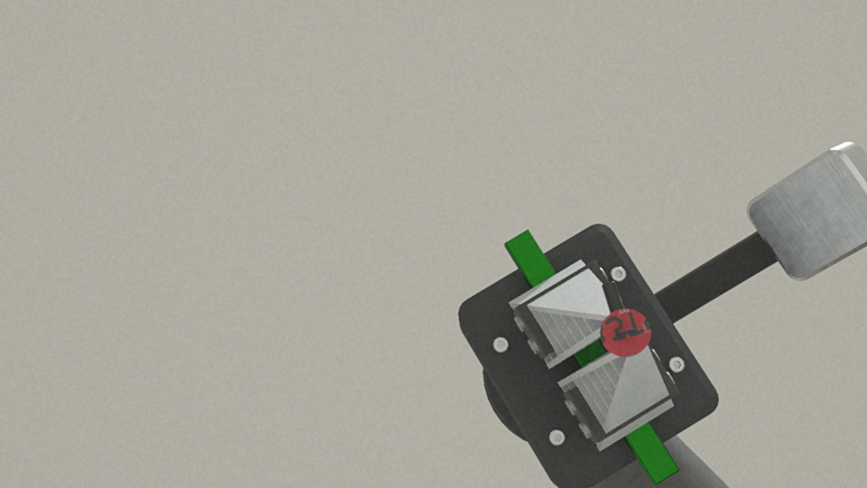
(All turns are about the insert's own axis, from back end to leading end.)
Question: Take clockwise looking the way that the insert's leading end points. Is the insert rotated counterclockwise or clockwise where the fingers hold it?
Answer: Counterclockwise

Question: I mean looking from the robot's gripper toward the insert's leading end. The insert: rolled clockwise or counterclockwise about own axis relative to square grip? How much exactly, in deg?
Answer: 15.0° counterclockwise
